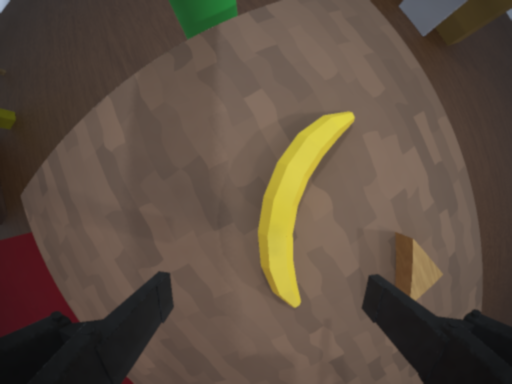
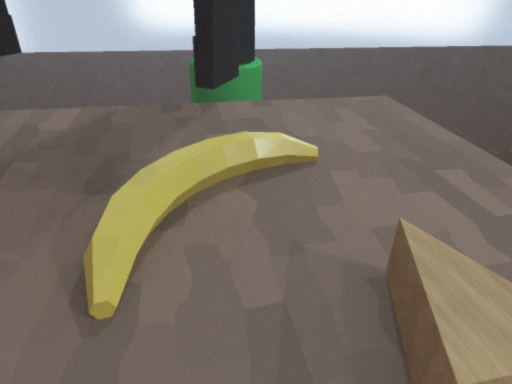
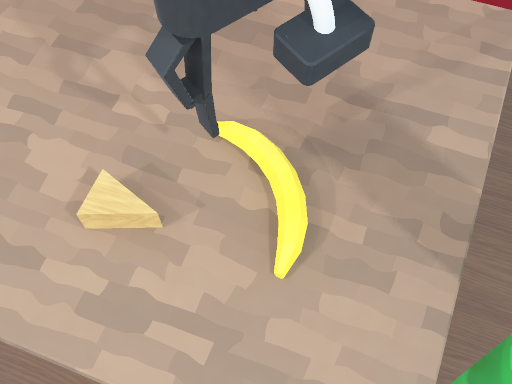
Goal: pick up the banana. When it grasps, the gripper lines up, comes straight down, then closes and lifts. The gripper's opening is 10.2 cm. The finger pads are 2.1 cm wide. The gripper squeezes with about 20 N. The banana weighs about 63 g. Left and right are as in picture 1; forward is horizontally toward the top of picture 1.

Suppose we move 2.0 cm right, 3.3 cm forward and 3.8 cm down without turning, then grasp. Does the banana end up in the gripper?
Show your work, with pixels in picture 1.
Open fingertips: (219, 217) and (370, 220)
Their height above the table: 3.9 cm
Way in: clear.
Between the pads: nothing. They close 1.6 cm short of it.
Answer: No.
